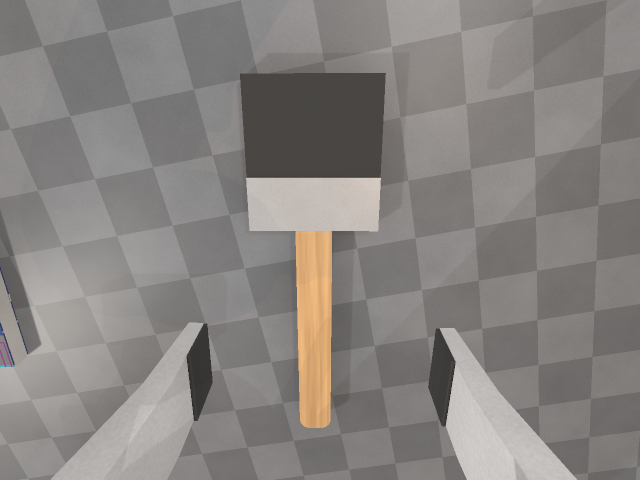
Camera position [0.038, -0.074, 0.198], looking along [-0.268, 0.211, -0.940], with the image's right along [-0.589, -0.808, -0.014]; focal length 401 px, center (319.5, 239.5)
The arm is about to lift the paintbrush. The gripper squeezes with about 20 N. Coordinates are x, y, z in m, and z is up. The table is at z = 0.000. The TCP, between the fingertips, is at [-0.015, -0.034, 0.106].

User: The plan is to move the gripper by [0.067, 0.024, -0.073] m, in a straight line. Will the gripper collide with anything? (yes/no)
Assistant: no
